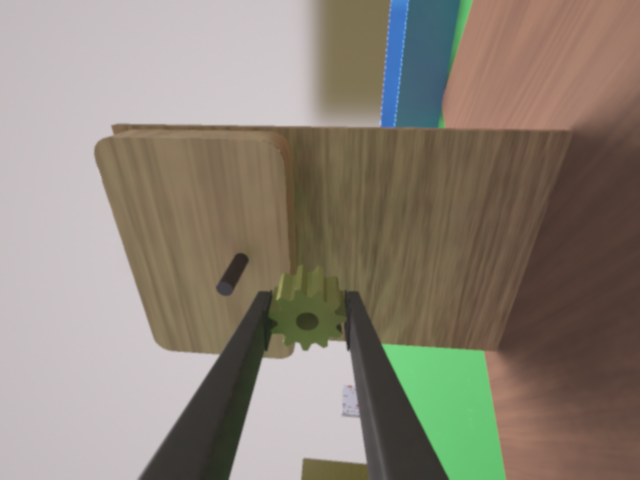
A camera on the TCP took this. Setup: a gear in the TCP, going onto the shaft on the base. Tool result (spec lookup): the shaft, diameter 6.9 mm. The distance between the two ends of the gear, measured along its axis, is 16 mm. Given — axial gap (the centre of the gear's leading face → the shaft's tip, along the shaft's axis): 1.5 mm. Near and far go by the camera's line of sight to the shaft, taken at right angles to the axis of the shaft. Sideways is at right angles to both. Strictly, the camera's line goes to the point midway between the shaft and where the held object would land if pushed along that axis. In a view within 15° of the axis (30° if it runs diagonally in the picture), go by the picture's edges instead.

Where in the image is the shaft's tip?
(224, 289)
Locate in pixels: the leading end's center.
(308, 294)
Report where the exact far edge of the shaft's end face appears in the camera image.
(222, 295)
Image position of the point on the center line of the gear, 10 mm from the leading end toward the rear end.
(307, 311)
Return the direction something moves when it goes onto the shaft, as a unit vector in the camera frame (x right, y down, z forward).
[0.09, -0.47, 0.88]
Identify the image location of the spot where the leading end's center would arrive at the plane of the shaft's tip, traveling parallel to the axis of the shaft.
(309, 292)
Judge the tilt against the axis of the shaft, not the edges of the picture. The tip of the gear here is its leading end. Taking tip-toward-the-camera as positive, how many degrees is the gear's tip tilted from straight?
-4.0 degrees
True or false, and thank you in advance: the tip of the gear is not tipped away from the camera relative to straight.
False
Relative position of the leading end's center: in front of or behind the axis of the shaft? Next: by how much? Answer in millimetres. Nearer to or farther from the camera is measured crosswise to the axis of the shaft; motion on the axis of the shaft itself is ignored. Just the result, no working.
13 mm in front
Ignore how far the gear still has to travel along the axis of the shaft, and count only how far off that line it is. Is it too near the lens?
Yes
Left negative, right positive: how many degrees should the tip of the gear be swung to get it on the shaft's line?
4.0°
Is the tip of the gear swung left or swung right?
It's swung left.
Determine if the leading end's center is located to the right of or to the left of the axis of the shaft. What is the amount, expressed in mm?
32 mm right
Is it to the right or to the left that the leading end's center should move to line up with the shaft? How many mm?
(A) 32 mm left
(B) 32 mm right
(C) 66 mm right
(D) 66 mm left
A
